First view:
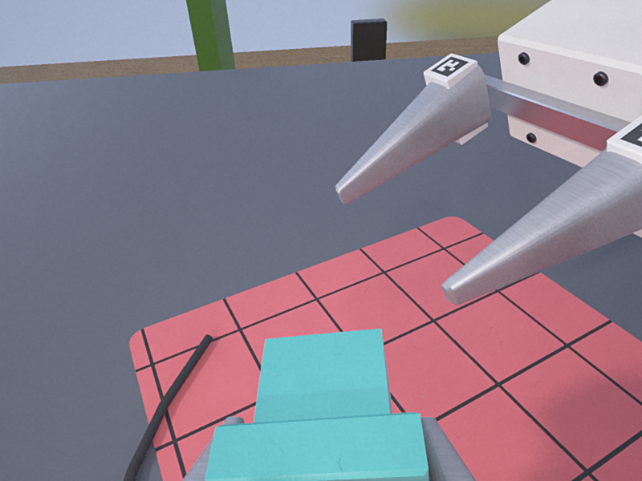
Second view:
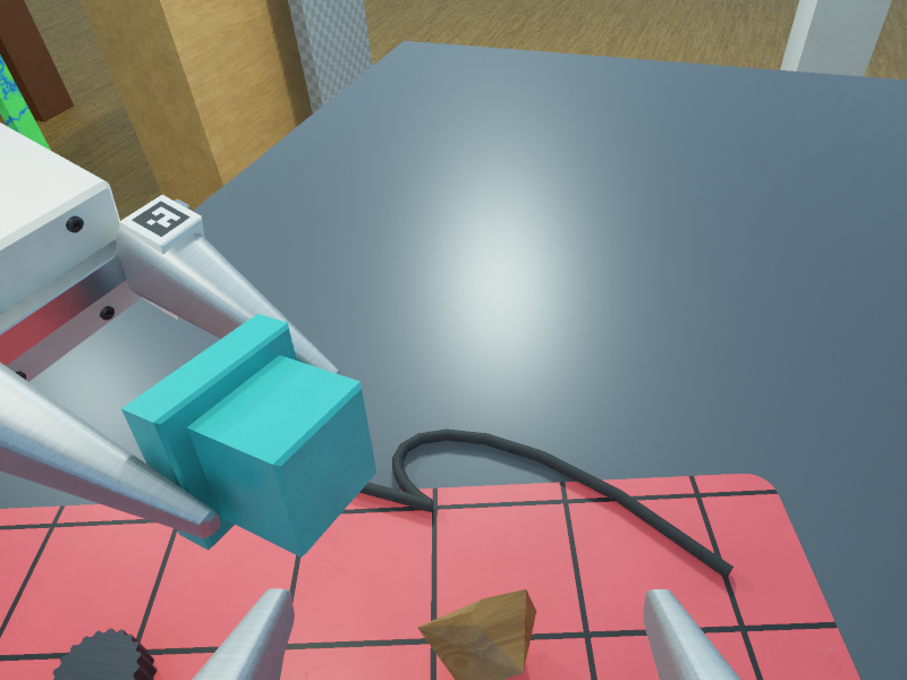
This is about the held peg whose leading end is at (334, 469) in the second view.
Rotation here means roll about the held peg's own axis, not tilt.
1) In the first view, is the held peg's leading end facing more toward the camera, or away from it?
Away
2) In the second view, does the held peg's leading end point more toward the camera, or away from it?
Toward
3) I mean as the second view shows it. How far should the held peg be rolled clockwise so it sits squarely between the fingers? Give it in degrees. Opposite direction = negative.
-8
